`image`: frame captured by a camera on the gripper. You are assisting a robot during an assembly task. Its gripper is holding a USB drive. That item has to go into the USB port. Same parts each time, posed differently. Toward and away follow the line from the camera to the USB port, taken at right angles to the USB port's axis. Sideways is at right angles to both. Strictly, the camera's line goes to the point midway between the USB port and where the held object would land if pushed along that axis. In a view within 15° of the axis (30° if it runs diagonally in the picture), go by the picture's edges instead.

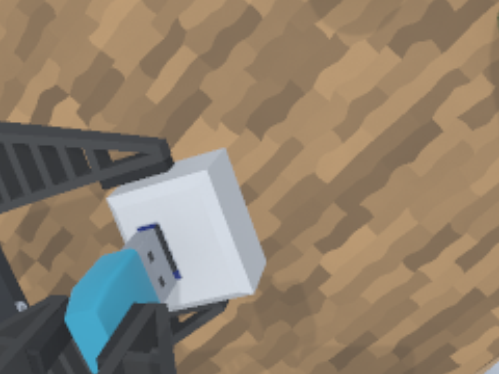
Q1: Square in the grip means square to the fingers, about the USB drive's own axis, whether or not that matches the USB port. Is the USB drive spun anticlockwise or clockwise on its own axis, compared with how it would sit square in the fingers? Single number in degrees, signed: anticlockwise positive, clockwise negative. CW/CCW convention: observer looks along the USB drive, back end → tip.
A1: 16.6

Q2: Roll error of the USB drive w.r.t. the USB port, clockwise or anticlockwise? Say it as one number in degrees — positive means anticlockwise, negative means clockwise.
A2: 0.0
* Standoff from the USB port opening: 1.9 mm

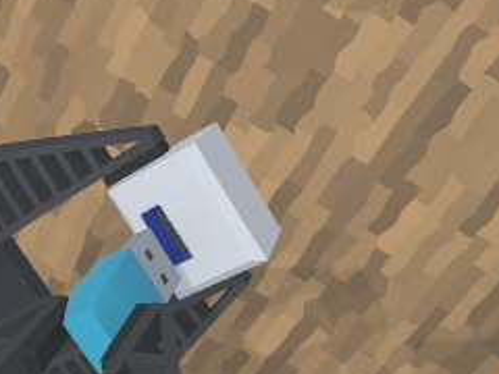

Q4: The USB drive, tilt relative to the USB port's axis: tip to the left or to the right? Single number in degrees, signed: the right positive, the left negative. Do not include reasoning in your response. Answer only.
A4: -0.9

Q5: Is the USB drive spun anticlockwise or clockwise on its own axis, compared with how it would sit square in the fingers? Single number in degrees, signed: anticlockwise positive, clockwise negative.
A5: 26.6

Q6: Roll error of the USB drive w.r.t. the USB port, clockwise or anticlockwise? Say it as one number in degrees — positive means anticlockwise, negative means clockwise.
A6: -2.1
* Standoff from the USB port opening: 3.6 mm

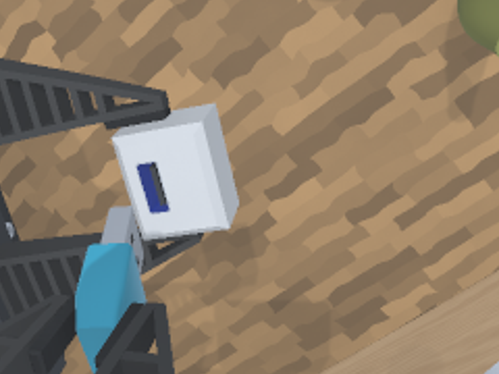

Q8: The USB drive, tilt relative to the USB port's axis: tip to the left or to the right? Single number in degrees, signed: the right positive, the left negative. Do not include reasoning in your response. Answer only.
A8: -8.2

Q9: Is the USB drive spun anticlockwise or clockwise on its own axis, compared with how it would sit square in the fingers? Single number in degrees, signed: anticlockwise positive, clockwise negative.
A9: -1.4

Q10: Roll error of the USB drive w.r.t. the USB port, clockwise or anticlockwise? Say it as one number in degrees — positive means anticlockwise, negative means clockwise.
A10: -9.3
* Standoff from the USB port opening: 27.0 mm
